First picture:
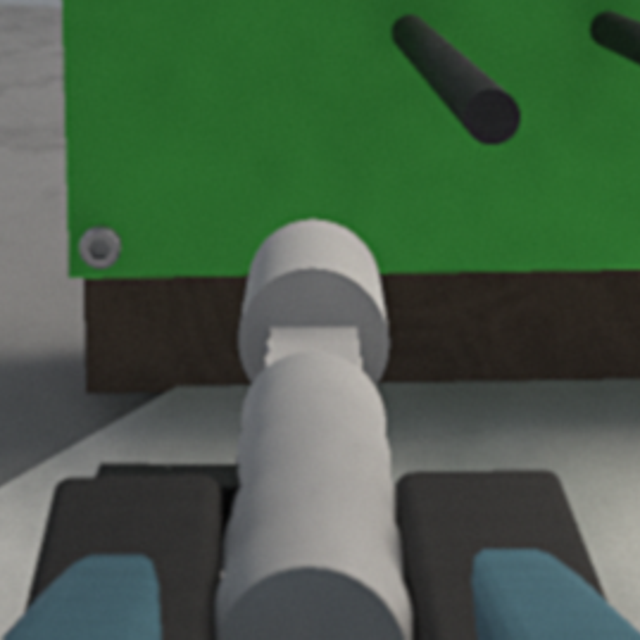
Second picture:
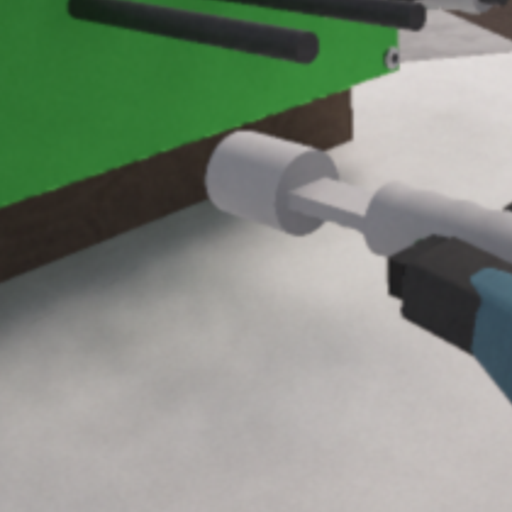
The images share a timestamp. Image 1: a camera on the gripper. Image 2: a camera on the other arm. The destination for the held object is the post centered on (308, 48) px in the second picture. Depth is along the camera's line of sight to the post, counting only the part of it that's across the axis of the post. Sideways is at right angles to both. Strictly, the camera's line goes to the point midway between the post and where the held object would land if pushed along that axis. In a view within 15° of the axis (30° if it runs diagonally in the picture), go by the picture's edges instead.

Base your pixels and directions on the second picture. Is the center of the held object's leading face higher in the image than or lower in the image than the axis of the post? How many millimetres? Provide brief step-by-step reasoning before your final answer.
Leading end at [238, 171], post at [308, 48]
Gap along the axis ≈ 1.5 mm
Pushed straight on, it lands at [231, 169]
Its miss has a component of 135.6 px down in the image
Scale that way ≈ 5.95 px/mm
Offset = 135.6 / 5.95 = 22.8 mm
Answer: Lower, 22.8 mm

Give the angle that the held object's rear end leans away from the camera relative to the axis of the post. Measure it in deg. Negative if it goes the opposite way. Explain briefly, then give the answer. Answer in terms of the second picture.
If it were straight, the held object would be seen about 45° from end-on
It's seen about 42° from end-on
Its rear end leans 45 - 42 = 3° closer to the camera, so its leading end points farther from the camera
Answer: -3

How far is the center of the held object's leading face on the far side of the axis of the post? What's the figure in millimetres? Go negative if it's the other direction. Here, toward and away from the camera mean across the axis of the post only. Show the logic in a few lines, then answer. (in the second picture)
The second picture: leading end at [238, 171], post at [308, 48]
The first picture: leading end at [313, 284], post at [492, 117]
Let g be the gap along the axis, d the offset away from the second picture's camera, and s the offset downward in the second picture
s ≈ 22.8 mm
In the second picture it looks -7.4 mm out along the axis: 0.73 g + 0.68 d - 0.06 s = -7.4
In the first picture it looks -0.4 mm out along the axis: 0.27 g + 0.89 d + 0.38 s = -0.4
Solving: g = 1.7 mm, d = -10.7 mm
Answer: -10.7
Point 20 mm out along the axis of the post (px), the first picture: [537, 162]
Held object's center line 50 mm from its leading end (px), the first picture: [312, 538]
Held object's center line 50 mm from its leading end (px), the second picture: [484, 247]
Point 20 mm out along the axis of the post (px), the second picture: [397, 64]
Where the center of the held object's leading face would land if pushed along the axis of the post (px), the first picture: [313, 279]
